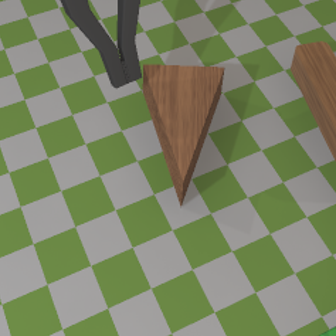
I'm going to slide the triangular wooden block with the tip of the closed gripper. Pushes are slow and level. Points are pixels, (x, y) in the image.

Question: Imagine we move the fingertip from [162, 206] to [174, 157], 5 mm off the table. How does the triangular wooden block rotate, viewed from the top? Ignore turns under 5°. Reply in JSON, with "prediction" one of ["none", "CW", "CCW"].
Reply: {"prediction": "CCW"}
